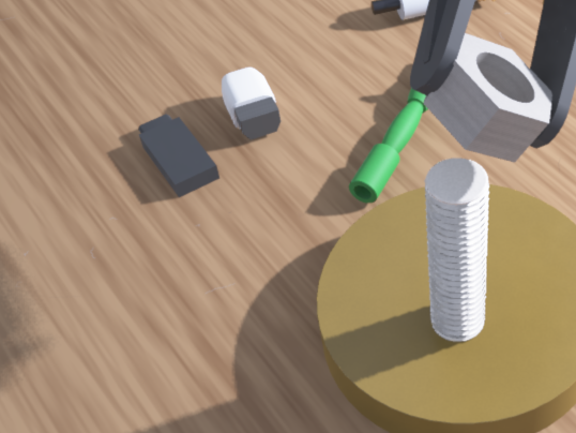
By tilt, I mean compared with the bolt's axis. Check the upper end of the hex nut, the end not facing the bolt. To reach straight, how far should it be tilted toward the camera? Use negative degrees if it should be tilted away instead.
9°
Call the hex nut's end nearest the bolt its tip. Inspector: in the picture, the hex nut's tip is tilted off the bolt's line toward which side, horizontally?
Left
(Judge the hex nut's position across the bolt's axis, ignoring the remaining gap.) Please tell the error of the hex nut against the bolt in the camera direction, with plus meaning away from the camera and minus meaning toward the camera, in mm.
+4.9 mm
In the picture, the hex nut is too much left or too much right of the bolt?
Too much right
